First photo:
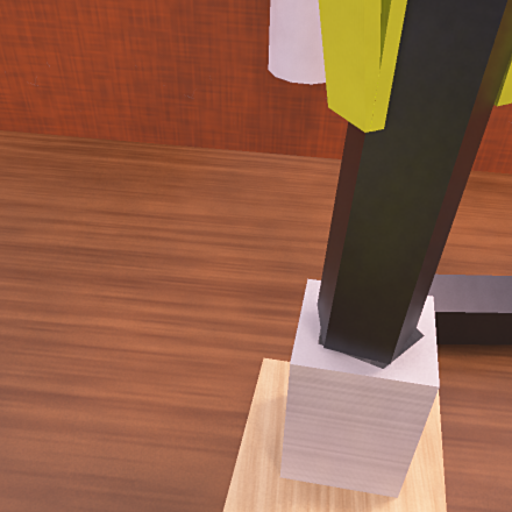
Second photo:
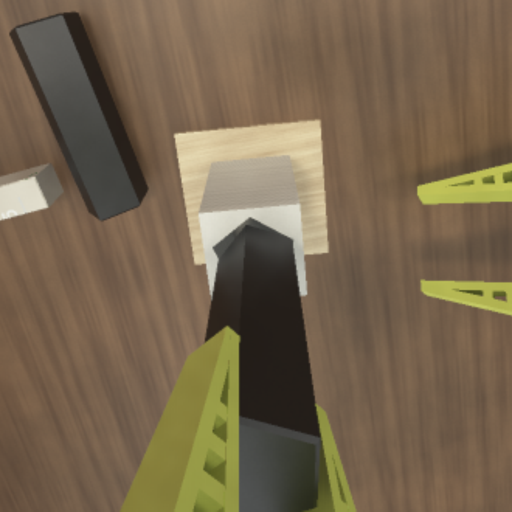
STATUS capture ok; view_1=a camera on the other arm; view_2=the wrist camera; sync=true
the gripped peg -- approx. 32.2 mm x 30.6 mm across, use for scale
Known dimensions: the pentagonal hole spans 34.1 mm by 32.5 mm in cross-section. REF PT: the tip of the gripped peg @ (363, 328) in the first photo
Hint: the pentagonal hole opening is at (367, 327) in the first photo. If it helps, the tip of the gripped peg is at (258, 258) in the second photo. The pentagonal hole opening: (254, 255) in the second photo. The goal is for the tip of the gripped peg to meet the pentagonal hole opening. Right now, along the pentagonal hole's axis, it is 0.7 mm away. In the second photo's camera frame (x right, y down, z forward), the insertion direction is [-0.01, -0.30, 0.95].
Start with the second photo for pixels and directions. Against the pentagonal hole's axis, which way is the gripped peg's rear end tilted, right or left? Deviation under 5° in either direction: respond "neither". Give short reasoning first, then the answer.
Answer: Tip at (258, 258)
50 mm back along its center line: (258, 338)
If it were straight, that would be at (259, 343)
The difference has a component of 1.5 px left
At about 3.15 px/mm, that's 1.5 / 3.15 = 0.5 mm
Its rear end leans asin(0.5 / 50) = 1° that way, so its tip points right
Answer: neither
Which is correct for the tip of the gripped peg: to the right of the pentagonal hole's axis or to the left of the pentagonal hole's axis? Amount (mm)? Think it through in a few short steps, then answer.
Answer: Tip at (258, 258), pentagonal hole at (254, 255)
Gap along the axis ≈ 0.7 mm
Pushed straight in, it lands at (258, 257)
Its miss has a component of 4.4 px right
Scale that way ≈ 2.39 px/mm
Offset = 4.4 / 2.39 = 1.8 mm
Answer: Right, 1.8 mm
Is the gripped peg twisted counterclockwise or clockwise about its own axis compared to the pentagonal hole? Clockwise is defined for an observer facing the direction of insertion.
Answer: Counterclockwise
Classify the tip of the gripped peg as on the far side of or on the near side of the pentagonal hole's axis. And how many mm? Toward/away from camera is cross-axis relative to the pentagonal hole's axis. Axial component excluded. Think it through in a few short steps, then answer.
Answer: The second photo: tip at (258, 258), pentagonal hole at (254, 255)
The first photo: tip at (363, 328), pentagonal hole at (367, 327)
Let g be the gap along the axis, d the offset away from the second photo's camera, and s the offset to the right in the second photo
s ≈ 1.8 mm
In the second photo it looks 1.4 mm out along the axis: 0.51 g + 0.86 d - 0.01 s = 1.4
In the first photo it looks -0.7 mm out along the axis: 0.75 g - 0.66 s = -0.7
Solving: g = 0.7 mm, d = 1.3 mm
Answer: Far side, 1.3 mm
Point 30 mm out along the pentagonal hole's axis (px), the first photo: (384, 248)
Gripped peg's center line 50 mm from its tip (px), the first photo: (400, 183)
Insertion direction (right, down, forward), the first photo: [-0.05, 0.73, 0.68]
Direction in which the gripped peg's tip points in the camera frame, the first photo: [-0.08, 0.73, 0.68]
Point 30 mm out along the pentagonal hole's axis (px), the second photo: (254, 299)
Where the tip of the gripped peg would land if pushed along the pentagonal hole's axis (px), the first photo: (362, 330)
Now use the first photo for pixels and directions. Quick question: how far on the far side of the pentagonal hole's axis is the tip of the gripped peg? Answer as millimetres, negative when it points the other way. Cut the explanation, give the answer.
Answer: -1.8
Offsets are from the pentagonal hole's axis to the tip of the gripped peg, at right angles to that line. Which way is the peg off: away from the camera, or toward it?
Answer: toward
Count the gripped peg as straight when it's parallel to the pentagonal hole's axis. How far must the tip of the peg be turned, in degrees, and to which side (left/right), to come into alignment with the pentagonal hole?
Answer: 2 degrees, right
